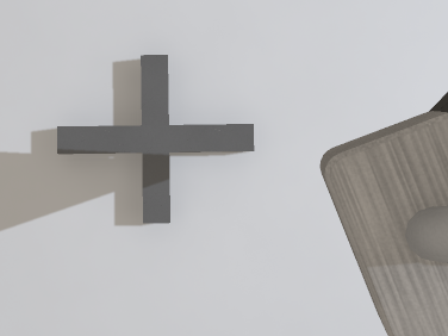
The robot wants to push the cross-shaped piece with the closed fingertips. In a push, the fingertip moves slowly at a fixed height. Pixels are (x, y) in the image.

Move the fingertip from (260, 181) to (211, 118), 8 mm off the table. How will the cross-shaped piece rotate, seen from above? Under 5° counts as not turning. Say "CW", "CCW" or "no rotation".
CCW
